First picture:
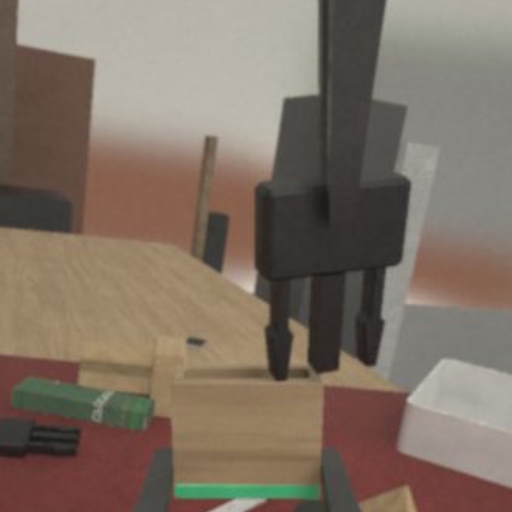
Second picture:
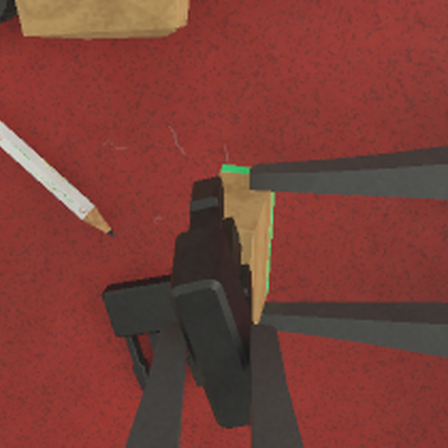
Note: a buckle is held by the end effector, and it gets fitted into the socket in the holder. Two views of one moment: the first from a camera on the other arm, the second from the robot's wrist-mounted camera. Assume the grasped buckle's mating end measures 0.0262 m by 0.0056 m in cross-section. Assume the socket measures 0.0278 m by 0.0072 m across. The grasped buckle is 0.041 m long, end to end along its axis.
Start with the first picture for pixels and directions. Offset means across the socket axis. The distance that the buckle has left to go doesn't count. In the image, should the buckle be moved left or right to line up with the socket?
Left

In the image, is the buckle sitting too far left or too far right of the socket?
Right

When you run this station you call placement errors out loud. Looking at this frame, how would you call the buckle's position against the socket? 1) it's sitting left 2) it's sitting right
2

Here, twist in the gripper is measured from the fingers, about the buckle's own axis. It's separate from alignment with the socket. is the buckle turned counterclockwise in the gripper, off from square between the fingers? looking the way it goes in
yes

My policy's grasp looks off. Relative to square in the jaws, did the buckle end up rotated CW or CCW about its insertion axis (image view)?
CCW

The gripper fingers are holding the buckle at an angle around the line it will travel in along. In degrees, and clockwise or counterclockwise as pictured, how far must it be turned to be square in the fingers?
17 degrees, clockwise

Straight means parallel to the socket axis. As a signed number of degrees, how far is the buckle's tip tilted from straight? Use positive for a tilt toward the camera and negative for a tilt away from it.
-11°

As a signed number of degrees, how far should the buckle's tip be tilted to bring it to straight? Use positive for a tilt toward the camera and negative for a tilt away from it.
+11°

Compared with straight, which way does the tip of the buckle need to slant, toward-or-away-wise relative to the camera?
Toward the camera

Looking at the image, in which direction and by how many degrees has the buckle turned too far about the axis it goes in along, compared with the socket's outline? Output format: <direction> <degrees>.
counterclockwise 17

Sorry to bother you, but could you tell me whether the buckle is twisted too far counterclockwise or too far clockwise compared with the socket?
Counterclockwise
